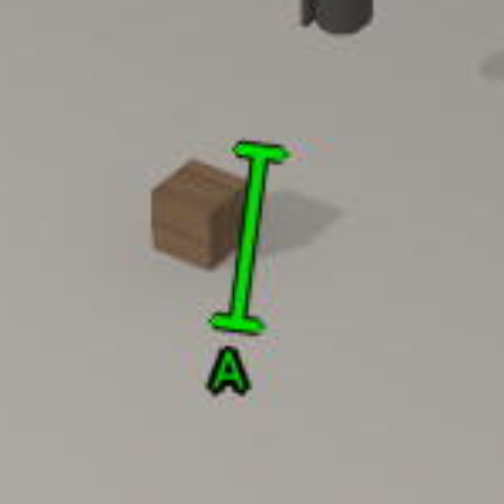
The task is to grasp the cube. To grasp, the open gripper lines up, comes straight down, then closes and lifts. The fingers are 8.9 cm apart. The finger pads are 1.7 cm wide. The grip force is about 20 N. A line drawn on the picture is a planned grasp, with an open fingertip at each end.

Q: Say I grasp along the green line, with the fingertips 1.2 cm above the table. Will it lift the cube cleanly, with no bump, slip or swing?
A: No.
